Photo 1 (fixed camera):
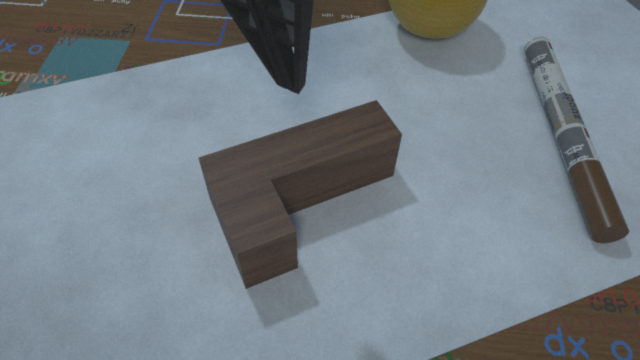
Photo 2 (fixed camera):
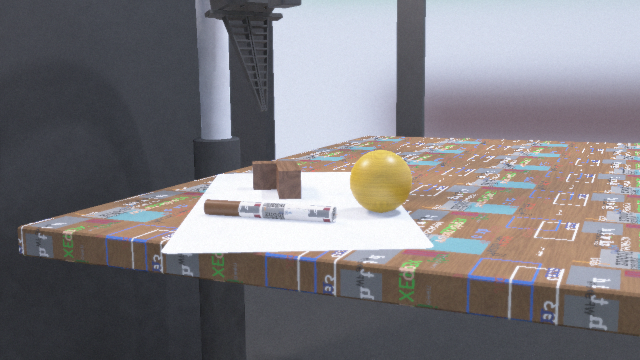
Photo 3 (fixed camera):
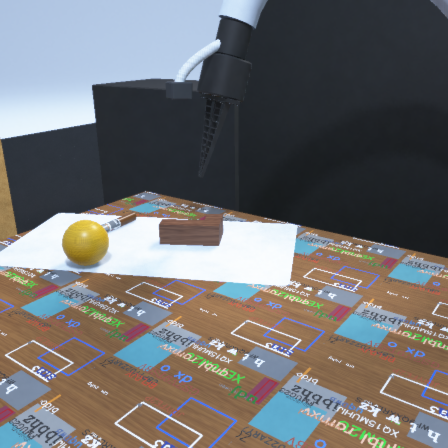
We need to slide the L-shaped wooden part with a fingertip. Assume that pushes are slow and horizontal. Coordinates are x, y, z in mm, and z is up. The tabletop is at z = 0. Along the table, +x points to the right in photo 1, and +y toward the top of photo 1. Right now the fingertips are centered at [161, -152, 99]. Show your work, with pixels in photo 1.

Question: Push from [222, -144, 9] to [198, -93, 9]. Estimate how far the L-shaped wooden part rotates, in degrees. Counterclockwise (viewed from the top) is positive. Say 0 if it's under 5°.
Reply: Center of mass: [293, 182]
Path: [422, 213] to [368, 135]
Looking along the push, its line passes 52 mm right of the center of mass.
Pushing on the right turns it counterclockwise.
Answer: 25
